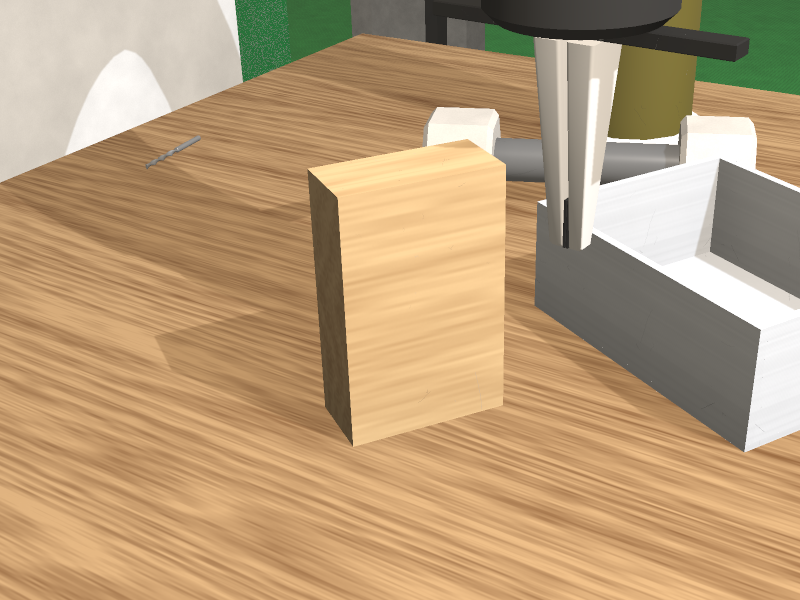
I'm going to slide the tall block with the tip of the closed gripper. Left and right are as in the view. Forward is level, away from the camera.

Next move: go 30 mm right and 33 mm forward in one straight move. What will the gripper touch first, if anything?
Nothing
